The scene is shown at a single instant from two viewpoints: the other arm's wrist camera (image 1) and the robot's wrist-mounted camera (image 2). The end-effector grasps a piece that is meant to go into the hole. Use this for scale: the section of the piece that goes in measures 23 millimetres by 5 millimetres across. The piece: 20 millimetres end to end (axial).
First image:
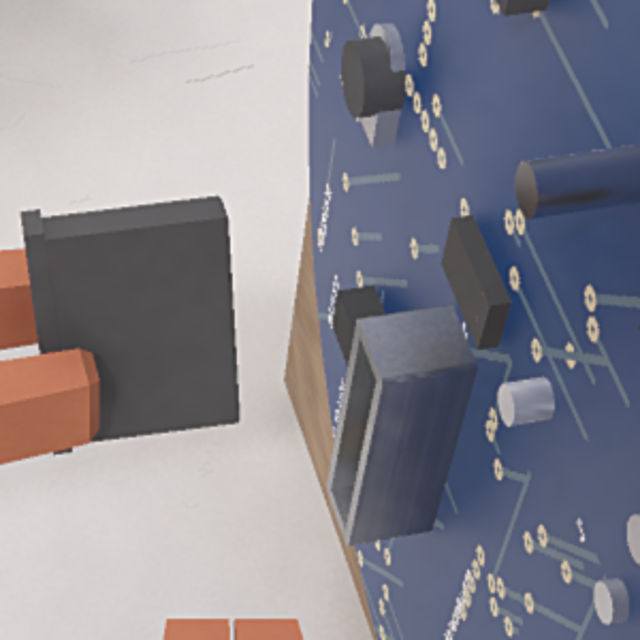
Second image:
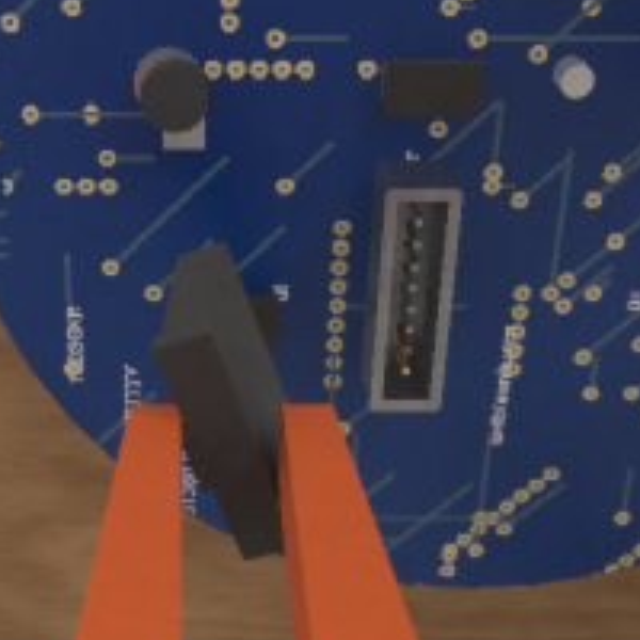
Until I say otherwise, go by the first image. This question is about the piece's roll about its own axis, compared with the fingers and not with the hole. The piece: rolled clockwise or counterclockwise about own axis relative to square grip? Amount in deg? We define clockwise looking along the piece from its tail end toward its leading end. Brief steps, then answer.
Across its leading end, its midline runs from (225, 205) to (237, 410)
Square in the fingers, that would run from (232, 231) to (231, 385)
So it's rolled about 21° counterclockwise
Answer: Counterclockwise, 21°
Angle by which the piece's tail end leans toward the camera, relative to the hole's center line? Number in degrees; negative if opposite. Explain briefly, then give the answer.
Leading end at (231, 312)
10 mm back along its center line: (132, 325)
If it were straight, that would be at (134, 327)
The difference has a component of 1.7 px away from the camera
At about 1.63 px/mm, that's 1.7 / 1.63 = 1.0 mm
Its tail end leans asin(1.0 / 10) = 6° that way, so its leading end points toward the camera
Answer: -6
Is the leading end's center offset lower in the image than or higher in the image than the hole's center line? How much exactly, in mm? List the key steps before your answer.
Leading end at (231, 312), hole at (352, 438)
Gap along the axis ≈ 7.0 mm
Pushed straight in, it lands at (298, 301)
Its miss has a component of 143.7 px up in the image
Scale that way ≈ 10.29 px/mm
Offset = 143.7 / 10.29 = 14.0 mm
Answer: Higher, 14.0 mm
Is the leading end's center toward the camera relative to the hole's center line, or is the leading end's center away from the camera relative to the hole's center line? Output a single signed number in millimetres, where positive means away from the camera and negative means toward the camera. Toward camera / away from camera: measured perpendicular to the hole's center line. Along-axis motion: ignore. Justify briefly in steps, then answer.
The first image: leading end at (231, 312), hole at (352, 438)
The second image: leading end at (240, 343), hole at (414, 304)
Let g be the gap along the axis, d the offset away from the first image's camera, and s the offset downward in the first image
s ≈ -14.0 mm
In the first image it looks 9.9 mm out along the axis: 0.96 g + 0.27 d + 0.01 s = 9.9
In the second image it looks -17.8 mm across the axis (right is positive): -0.86 d + 0.51 s = -17.8
Solving: g = 7.0 mm, d = 12.4 mm
Answer: 12.4
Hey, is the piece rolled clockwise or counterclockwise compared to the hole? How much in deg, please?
Counterclockwise, 20°
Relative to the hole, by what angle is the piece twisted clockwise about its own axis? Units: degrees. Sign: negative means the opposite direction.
-20
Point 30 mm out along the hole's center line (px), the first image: (42, 491)
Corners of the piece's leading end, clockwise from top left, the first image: (221, 194), (229, 216), (241, 423), (233, 398)
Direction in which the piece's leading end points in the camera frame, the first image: [0.99, -0.13, 0.05]
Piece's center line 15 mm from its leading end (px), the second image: (231, 424)
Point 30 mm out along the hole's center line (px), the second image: (463, 451)
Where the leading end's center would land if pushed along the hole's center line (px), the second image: (237, 314)
